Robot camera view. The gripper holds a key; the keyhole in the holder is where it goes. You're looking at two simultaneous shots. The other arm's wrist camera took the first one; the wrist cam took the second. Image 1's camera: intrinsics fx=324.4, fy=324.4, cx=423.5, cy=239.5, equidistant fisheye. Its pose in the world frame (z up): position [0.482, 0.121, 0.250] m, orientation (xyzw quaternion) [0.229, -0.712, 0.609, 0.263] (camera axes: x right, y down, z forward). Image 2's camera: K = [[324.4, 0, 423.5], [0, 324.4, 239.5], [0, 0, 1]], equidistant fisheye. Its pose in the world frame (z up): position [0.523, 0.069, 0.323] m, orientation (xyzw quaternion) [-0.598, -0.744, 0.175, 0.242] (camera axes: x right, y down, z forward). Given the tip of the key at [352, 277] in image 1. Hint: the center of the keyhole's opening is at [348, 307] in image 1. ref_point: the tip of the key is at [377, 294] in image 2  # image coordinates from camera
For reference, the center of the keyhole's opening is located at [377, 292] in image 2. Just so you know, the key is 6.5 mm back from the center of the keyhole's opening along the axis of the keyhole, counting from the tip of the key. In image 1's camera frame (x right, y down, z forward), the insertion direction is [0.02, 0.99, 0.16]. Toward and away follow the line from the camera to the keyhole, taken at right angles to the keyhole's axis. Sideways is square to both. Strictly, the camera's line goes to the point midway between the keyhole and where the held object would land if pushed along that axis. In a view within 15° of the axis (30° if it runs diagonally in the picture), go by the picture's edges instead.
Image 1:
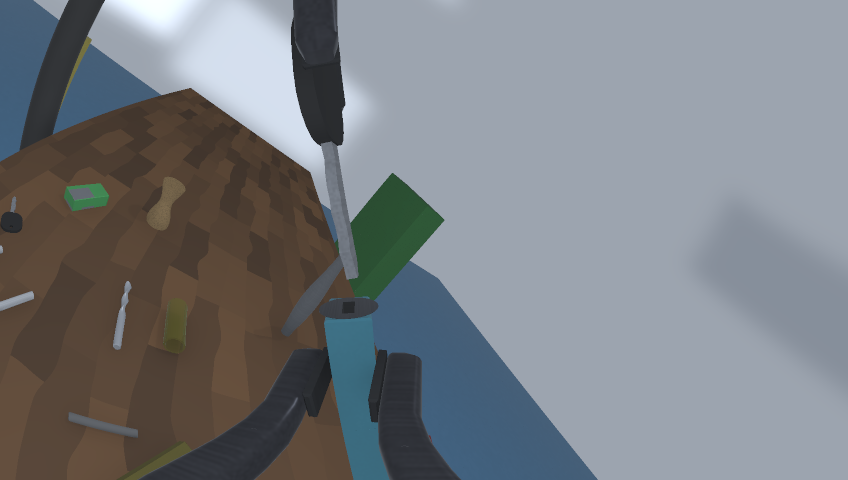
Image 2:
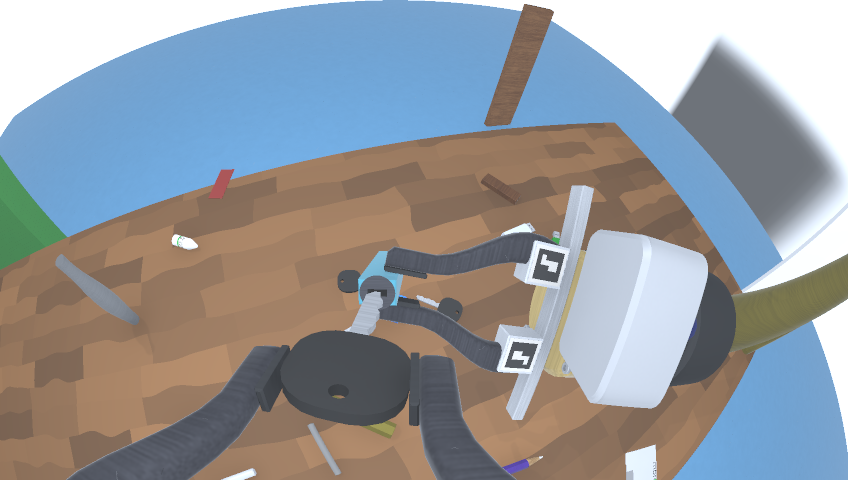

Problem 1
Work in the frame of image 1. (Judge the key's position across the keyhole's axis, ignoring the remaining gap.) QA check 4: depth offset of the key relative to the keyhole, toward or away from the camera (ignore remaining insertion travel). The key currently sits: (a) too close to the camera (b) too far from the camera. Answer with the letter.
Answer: a
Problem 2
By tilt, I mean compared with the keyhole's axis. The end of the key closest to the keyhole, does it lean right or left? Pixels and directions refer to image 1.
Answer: It leans right.
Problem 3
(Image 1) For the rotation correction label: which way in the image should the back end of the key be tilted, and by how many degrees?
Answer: Right, 8°
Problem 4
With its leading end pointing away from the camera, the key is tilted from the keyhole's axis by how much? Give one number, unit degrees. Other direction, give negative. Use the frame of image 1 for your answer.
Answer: -3
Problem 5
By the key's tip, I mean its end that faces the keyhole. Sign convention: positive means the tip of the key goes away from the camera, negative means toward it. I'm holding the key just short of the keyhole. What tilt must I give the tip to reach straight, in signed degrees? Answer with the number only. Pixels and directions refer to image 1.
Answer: 3
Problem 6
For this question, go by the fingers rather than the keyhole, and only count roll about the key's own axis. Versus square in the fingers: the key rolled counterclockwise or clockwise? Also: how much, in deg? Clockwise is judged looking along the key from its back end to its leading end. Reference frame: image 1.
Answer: clockwise, 8°
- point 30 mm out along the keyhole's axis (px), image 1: [339, 155]
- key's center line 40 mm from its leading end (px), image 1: [320, 77]
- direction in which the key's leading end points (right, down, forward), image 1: [0.16, 0.98, 0.15]
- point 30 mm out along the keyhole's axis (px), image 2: [361, 327]
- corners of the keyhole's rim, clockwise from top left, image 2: [367, 288], [387, 289], [387, 296], [367, 296]
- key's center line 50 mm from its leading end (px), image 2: [334, 406]
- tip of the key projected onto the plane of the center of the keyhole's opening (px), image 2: [380, 289]
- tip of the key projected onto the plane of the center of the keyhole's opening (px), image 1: [355, 308]
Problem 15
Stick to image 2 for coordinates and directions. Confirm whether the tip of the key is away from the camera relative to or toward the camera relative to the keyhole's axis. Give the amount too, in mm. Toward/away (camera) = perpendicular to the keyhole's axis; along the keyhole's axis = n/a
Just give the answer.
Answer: toward, 1.6 mm
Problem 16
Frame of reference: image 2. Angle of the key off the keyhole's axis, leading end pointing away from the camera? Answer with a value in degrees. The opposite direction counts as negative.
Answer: -8
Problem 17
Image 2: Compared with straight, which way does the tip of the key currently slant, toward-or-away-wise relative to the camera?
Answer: Toward the camera
